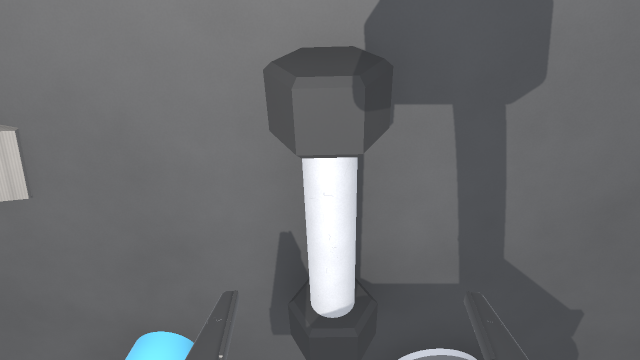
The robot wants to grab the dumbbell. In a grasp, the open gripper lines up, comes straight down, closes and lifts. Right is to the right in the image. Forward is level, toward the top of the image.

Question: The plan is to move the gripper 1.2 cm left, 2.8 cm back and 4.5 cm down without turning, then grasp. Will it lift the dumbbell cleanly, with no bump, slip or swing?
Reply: No.

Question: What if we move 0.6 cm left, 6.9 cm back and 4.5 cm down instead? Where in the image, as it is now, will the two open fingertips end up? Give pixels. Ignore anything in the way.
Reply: (255, 319) and (404, 319)

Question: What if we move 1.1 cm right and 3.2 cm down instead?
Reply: (278, 235) and (468, 236)

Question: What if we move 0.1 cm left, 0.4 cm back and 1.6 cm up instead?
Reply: (227, 341) and (472, 343)

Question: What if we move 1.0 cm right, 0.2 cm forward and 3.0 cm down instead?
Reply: (274, 234) and (468, 235)

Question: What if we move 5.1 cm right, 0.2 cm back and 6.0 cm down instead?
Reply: (367, 201) and (535, 202)

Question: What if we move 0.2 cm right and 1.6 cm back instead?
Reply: (249, 324) and (462, 325)

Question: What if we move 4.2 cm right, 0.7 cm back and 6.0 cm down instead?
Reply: (349, 210) and (515, 210)

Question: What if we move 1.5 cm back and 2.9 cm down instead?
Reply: (254, 268) and (439, 269)
